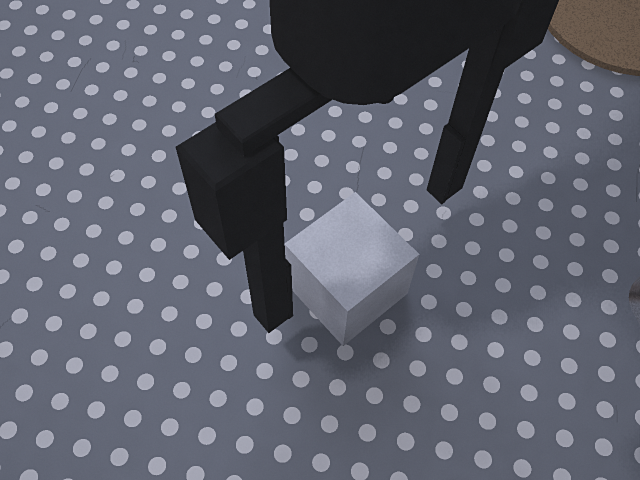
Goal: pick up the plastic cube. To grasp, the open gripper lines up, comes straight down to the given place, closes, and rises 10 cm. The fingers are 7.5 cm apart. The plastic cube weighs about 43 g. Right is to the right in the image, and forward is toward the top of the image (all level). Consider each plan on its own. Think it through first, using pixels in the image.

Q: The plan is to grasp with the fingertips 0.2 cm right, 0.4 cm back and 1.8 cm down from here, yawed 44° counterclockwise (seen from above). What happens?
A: Open fingertips: (357, 368) and (373, 200)
Their height above the table: 1.6 cm
Way in: clear.
The fingers overlap it by 2.0 cm from their tips.
They meet a corner or a slope.
That's too steep for friction to hold.
Answer: It slips out as the fingers close.

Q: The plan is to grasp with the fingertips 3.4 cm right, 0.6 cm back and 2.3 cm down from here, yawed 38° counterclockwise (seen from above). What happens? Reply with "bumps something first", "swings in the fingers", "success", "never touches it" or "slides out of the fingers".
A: Open fingertips: (428, 376) and (454, 212)
Their height above the table: 1.1 cm
Way in: clear.
Between the pads: nothing. They close 0.9 cm to the side of it.
Answer: never touches it

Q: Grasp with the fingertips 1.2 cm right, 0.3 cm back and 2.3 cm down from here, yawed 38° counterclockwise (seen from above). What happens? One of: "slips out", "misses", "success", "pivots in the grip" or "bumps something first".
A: Open fingertips: (372, 369) and (404, 206)
Their height above the table: 1.1 cm
Way in: clear.
The fingers overlap it by 2.5 cm from their tips.
They meet a corner or a slope.
That's too steep for friction to hold.
Answer: slips out

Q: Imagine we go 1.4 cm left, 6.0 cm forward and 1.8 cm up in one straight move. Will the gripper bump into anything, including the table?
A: Path of the gripper's tip: (362, 250) to (326, 96)
Height above the table: 3.4 cm to 5.2 cm
Nothing is in the way.
Answer: No.

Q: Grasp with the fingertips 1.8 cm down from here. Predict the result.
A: Open fingertips: (287, 325) and (427, 220)
Their height above the table: 1.6 cm
Way in: clear.
The fingers overlap it by 2.1 cm from their tips.
Width at the pads: 3.5 cm
Once gripped, the pads press on it head-on.
Weight: about 43 g
Center of mass: (349, 270), 0.2 cm horizontally from the middle of where it's gripped
The pads can hold that.
Answer: It's held firmly, and lifts cleanly.
